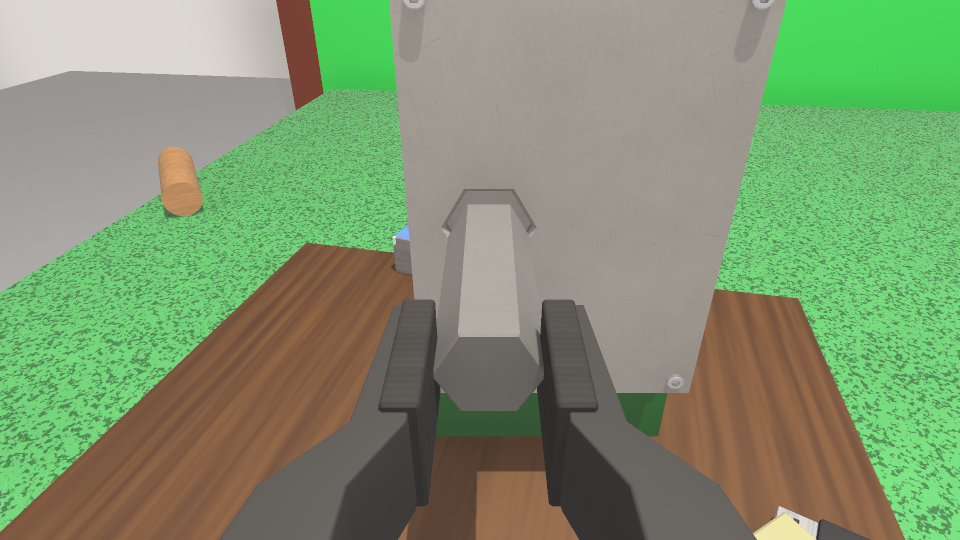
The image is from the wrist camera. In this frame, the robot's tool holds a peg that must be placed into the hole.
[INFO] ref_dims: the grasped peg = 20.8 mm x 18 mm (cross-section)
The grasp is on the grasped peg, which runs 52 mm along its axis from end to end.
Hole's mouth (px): (488, 227)
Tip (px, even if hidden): (488, 236)
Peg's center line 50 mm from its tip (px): (488, 367)
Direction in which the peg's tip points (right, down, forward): [0.00, -0.52, 0.85]
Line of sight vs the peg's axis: 28 degrees
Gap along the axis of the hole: 6.6 mm
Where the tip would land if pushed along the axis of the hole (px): (488, 224)
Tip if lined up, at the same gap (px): (488, 239)
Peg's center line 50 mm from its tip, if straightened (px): (488, 367)

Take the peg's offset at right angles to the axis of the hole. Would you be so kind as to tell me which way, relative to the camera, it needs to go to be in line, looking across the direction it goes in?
Away from the camera

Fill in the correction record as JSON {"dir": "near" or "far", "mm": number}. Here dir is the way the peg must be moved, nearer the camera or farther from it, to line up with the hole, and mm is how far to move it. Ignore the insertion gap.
{"dir": "far", "mm": 1.0}

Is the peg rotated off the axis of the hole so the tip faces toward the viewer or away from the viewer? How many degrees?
0 degrees

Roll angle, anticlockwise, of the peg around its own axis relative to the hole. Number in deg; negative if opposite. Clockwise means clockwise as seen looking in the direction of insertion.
0

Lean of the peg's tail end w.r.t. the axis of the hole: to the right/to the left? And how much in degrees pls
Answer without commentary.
0 degrees
